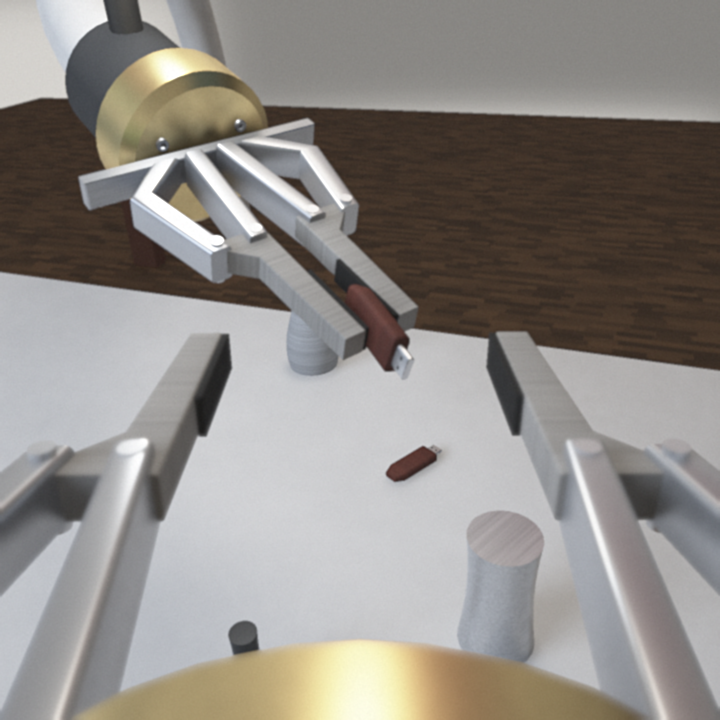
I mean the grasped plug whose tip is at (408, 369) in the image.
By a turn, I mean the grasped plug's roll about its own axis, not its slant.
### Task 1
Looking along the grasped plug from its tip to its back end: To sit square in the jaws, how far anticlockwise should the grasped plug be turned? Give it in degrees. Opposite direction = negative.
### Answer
14
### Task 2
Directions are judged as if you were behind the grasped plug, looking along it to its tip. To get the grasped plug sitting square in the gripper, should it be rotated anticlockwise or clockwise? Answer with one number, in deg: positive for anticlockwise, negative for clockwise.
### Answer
-14
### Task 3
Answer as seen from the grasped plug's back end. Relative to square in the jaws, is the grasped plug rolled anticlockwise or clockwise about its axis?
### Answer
Anticlockwise
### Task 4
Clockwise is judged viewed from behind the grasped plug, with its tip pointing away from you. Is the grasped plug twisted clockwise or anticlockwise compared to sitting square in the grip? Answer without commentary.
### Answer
Anticlockwise
